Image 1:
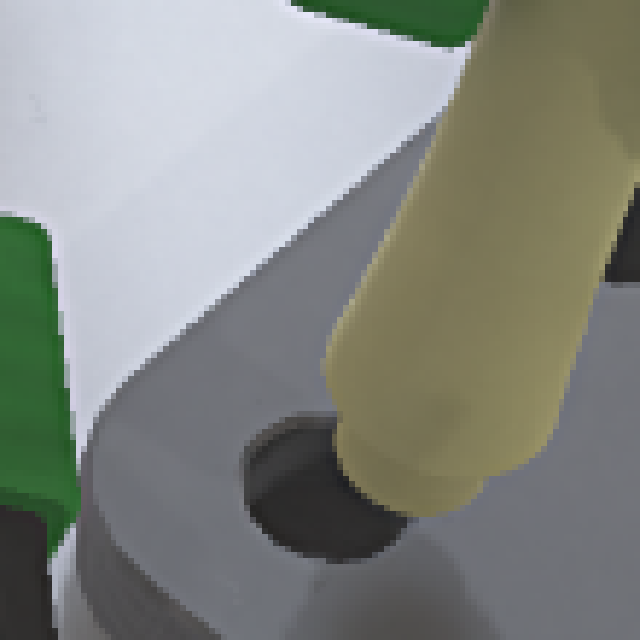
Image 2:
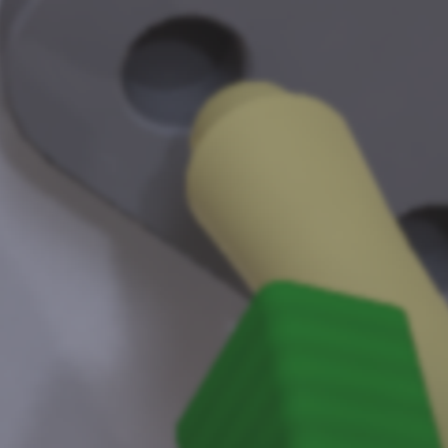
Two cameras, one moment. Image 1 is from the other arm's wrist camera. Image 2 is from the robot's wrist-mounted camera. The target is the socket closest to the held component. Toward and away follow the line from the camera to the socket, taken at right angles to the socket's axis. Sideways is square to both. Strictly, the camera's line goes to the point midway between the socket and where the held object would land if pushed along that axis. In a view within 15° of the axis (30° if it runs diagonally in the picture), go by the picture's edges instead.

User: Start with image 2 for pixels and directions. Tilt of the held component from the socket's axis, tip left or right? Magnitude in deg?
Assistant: left, 6°
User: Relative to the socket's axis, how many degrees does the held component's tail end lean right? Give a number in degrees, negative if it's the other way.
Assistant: 6
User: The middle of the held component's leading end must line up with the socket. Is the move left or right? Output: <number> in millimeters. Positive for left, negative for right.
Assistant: 3.1
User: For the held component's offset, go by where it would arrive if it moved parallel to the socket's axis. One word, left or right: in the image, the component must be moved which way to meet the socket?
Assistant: left
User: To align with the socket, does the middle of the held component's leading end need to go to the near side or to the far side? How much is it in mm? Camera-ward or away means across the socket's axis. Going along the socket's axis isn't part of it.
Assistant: near side, 3.1 mm
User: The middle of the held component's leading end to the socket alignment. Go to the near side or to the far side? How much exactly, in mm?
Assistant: near side, 3.1 mm
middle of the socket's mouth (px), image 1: x=328, y=487
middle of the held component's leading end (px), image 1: x=409, y=456
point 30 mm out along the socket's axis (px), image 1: x=397, y=154
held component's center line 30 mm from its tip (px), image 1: x=561, y=97
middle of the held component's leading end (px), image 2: x=243, y=129
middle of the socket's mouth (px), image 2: x=184, y=76
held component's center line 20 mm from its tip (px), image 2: x=327, y=261
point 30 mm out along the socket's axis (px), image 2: x=253, y=283
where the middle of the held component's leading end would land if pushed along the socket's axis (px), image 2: x=230, y=93
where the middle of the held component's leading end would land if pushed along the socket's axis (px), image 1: x=395, y=515
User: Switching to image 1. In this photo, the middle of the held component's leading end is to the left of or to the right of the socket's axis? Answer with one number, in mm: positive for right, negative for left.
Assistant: 4.2
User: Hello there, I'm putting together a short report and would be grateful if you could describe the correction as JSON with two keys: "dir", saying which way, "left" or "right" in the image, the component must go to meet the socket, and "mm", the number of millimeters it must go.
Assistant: {"dir": "left", "mm": 4.2}
